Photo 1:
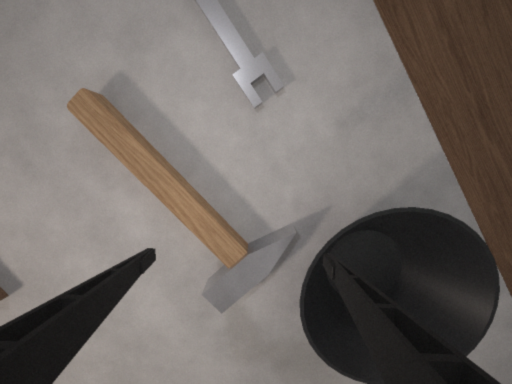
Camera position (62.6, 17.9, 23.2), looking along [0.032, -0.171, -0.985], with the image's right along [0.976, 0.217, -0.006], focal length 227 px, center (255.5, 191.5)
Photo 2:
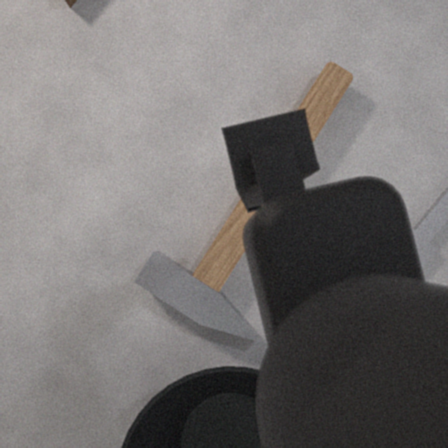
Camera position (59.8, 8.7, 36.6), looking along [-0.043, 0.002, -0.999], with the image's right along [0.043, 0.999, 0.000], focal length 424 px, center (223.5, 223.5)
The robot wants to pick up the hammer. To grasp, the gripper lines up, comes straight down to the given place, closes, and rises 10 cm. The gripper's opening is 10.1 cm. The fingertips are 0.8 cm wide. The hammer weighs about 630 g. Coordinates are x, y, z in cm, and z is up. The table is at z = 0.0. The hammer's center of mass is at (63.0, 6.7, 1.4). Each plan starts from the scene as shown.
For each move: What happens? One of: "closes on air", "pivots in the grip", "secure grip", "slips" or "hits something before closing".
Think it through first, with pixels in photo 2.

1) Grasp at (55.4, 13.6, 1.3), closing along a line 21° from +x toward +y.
Open fingertips: (256, 132) and (304, 242)
Their height above the table: 1.3 cm
Way in: clear.
The fingers overlap it by 0.8 cm from their tips.
Width at the pads: 3.3 cm
Once gripped, the pads press on it about 30° from head-on.
Weight: about 630 g
Center of mass: (201, 281), 10.7 cm horizontally from the middle of where it's gripped
That's more twist than the pads can resist.
Answer: pivots in the grip

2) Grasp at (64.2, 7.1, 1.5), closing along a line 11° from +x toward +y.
Open fingertips: (193, 237) and (221, 357)
Their height above the table: 1.5 cm
Way in: a finger hits the bowl at (226, 373).
Answer: hits something before closing

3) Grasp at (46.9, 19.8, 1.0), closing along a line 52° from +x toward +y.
Open fingertips: (299, 51) and (396, 120)
Their height above the table: 1.0 cm
Way in: clear.
The fingers overlap it by 1.2 cm from their tips.
Width at the pads: 2.5 cm
Once gripped, the pads press on it head-on.
Weight: about 630 g
Center of mass: (201, 281), 20.7 cm horizontally from the middle of where it's gripped
That's more twist than the pads can resist.
Answer: pivots in the grip
